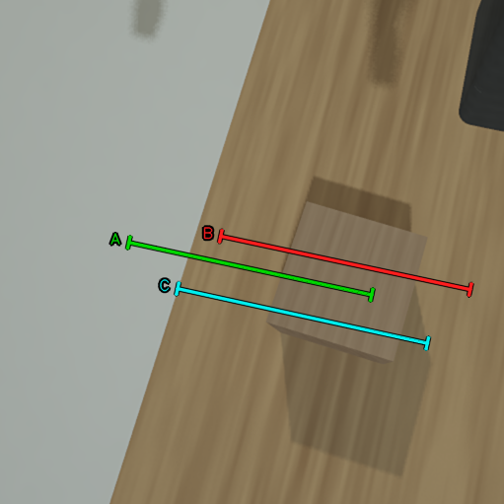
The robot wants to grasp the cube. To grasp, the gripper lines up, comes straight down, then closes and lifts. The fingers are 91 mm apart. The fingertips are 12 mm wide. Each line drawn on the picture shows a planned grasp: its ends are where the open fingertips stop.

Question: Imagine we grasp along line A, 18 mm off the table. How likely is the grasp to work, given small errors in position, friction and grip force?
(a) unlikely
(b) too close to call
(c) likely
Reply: a
